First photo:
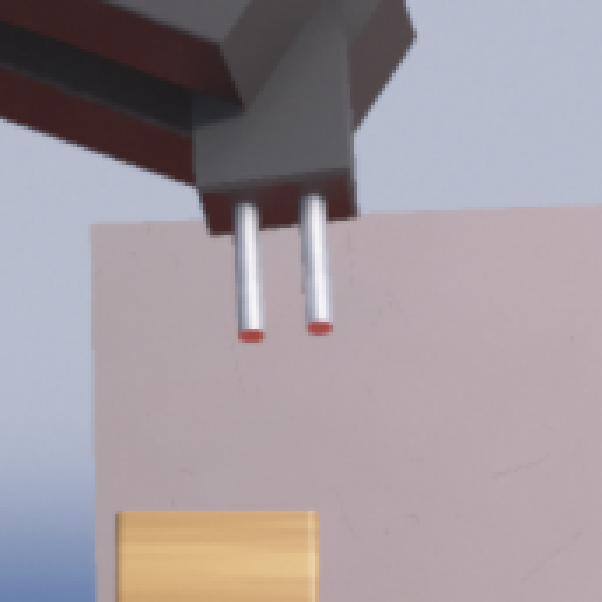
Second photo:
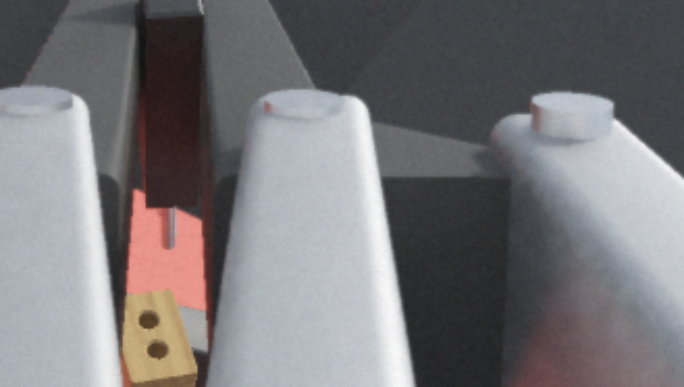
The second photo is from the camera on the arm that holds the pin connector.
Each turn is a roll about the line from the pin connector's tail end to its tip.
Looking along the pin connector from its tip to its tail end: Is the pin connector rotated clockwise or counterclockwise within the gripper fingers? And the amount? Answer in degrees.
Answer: clockwise, 6 deg
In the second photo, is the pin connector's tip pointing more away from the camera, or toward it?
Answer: away
